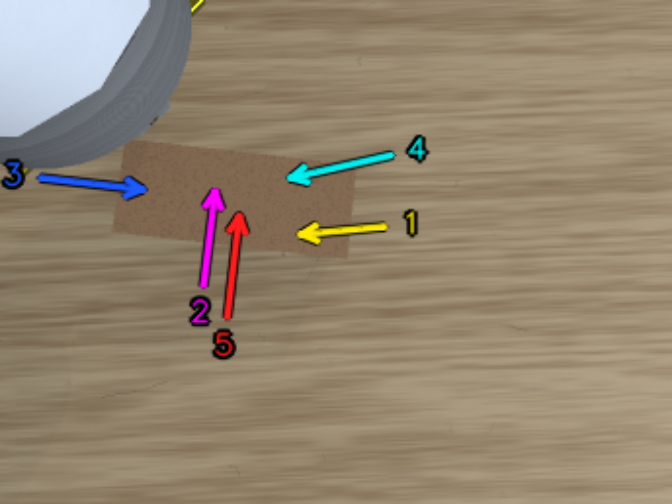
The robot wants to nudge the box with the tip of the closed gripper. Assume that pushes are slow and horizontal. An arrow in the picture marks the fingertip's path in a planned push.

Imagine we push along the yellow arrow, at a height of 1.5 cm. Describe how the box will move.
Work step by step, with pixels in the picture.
The push goes from (384, 226) to (301, 234).
In the picture, it goes mostly left.
The center of mass is at (239, 201).
The push's line passes below the center of mass.
Pushing left, below the center of mass, turns it clockwise.
Answer: It slides, and turns clockwise by about 20° (seen from above).
